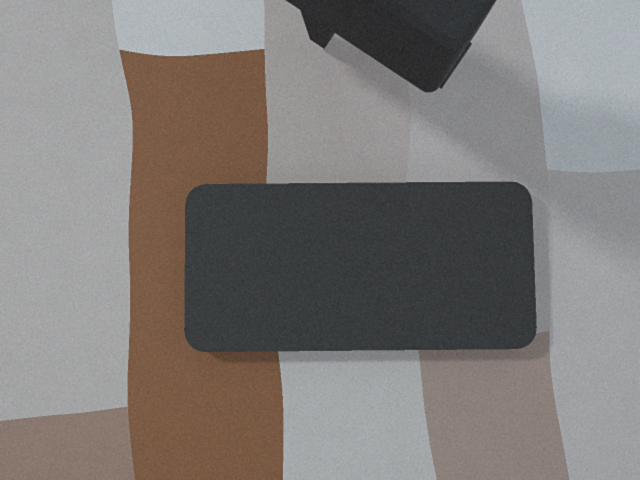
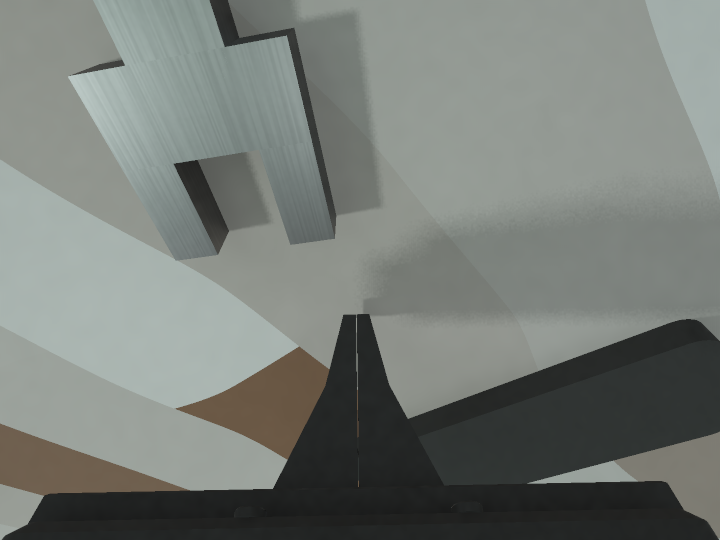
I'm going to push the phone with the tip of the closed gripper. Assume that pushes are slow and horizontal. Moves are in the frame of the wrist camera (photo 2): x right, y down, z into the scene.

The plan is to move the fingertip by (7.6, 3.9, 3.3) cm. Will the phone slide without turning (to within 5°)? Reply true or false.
false

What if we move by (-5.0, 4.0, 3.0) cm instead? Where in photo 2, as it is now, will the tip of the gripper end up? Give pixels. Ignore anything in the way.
(219, 418)
